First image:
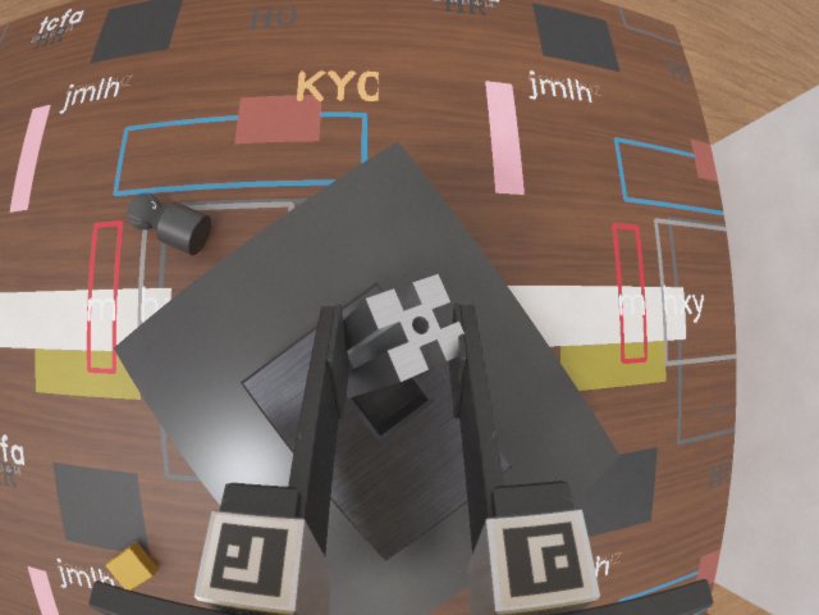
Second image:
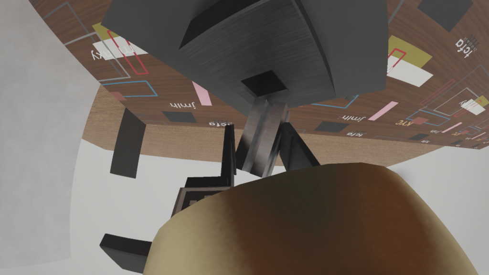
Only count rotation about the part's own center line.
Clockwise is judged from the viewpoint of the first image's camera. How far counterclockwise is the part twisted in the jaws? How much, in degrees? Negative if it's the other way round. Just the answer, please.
24
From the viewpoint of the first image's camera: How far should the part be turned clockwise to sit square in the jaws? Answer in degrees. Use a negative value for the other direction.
24
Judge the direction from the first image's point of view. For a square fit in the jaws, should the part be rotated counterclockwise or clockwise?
clockwise
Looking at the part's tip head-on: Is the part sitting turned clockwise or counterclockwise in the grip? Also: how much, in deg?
clockwise, 24 degrees
